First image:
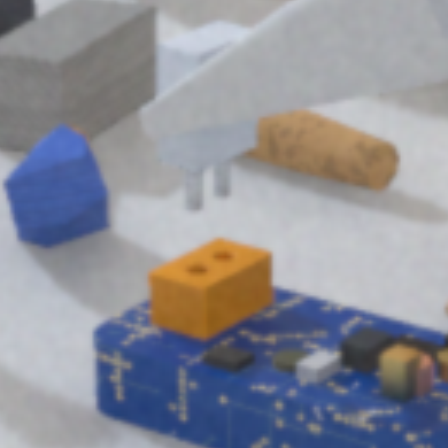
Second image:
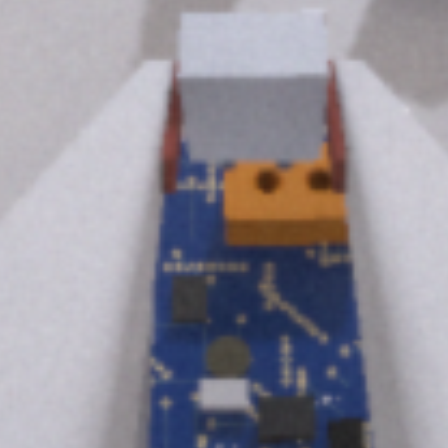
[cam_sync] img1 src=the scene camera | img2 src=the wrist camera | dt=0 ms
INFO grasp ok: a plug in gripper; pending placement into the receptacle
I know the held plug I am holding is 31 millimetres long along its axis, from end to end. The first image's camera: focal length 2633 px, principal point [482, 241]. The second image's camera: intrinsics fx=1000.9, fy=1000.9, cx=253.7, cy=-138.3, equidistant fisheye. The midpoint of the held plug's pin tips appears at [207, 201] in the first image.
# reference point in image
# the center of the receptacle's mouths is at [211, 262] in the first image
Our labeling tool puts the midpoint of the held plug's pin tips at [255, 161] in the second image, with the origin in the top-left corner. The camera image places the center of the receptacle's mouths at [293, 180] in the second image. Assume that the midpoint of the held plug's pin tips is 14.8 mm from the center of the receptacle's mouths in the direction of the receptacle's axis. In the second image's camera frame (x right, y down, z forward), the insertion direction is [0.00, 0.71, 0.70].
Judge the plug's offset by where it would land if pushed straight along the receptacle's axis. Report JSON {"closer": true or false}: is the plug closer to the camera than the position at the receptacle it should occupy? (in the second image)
{"closer": true}
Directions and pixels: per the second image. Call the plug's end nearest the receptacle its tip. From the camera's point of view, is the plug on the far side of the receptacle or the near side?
The near side
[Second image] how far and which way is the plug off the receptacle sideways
6 mm left
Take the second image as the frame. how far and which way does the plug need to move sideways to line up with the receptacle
6 mm right
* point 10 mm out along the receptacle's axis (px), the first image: [209, 211]
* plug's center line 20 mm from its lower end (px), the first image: [208, 97]
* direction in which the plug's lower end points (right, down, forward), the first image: [-0.05, 0.92, 0.40]
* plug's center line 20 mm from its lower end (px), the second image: [254, 91]
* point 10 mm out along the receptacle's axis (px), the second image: [295, 150]
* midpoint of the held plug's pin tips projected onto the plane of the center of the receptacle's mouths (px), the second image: [255, 206]
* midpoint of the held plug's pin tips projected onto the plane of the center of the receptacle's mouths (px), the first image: [209, 277]
